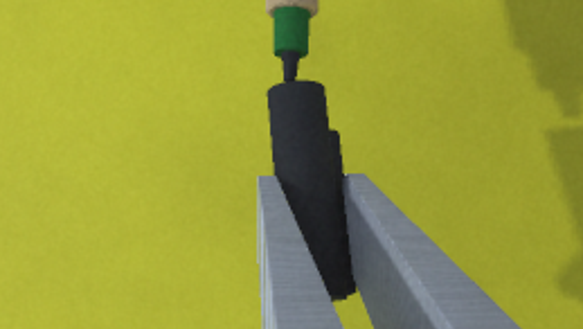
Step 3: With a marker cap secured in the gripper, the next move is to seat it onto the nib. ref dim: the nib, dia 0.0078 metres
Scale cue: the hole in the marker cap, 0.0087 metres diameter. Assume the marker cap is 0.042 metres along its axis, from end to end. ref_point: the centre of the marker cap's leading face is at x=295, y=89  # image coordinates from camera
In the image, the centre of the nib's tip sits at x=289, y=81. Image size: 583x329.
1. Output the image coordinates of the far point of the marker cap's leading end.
x=295, y=97
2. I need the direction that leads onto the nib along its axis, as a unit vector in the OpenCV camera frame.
[0.10, -0.94, 0.33]
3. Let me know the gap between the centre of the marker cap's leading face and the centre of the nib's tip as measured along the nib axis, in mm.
2.1 mm
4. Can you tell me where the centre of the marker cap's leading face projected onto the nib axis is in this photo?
x=289, y=91
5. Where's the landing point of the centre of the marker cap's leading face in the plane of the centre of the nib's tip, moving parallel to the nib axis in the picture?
x=295, y=79
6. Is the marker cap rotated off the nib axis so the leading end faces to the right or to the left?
Left
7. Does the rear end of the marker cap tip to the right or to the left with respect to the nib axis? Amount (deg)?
Right, 6 degrees
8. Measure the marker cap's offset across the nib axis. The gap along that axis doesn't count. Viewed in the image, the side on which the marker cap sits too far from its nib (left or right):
Right
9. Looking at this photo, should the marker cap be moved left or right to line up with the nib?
It should be moved left.
